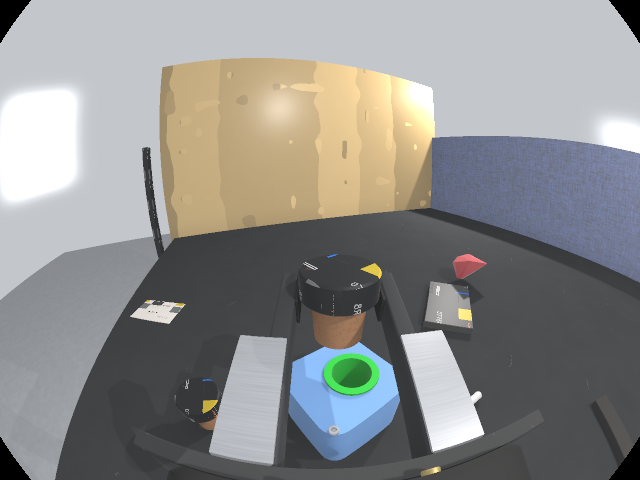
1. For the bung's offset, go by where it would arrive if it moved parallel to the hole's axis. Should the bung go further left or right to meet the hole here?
right
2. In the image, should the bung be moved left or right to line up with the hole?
Right
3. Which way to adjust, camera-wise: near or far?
Far.
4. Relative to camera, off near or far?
Near
